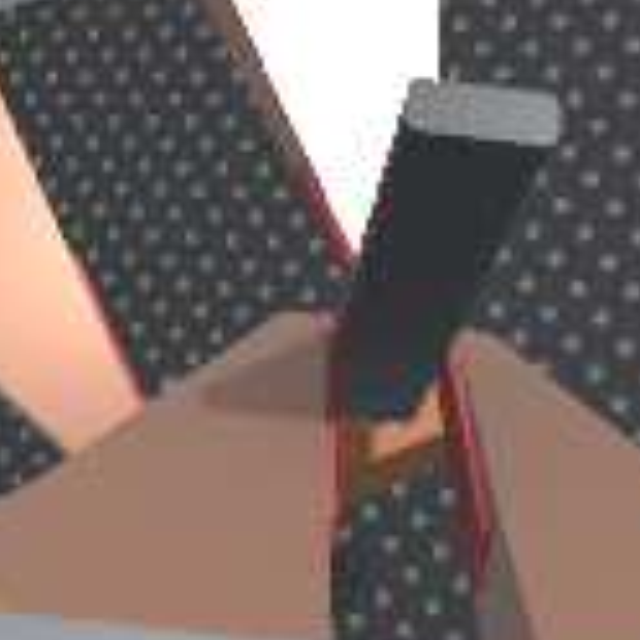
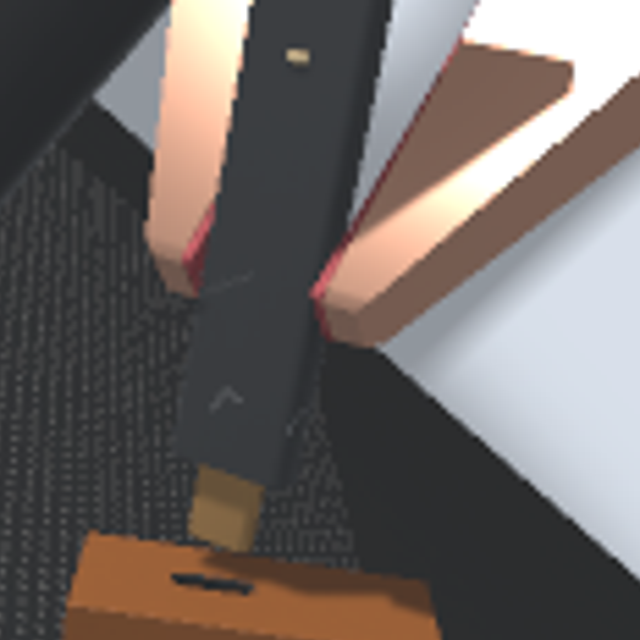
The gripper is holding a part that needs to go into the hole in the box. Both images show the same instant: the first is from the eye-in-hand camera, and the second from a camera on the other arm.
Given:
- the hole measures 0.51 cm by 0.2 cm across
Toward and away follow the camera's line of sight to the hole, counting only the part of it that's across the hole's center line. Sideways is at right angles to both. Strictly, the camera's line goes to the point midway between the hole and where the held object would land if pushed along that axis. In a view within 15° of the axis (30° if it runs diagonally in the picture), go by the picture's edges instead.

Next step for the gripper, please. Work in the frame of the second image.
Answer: Roll the part 29° counterclockwise, as seen from its back end. Shift the part 2.4 mm towards the camera. Then push it straight in.
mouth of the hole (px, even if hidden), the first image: x=345, y=398
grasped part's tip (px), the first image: x=359, y=417
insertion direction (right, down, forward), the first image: [-0.11, 0.36, 0.93]
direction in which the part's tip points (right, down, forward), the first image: [-0.08, 0.35, 0.93]
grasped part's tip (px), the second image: x=219, y=541
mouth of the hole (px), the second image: x=213, y=583
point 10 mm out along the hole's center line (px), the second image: x=237, y=430
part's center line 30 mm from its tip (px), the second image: x=314, y=37
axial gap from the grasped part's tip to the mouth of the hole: 1.9 mm
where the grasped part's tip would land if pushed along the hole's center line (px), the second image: x=214, y=569
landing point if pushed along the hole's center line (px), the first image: x=356, y=424

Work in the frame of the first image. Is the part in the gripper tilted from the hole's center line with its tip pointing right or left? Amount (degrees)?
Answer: right, 1°
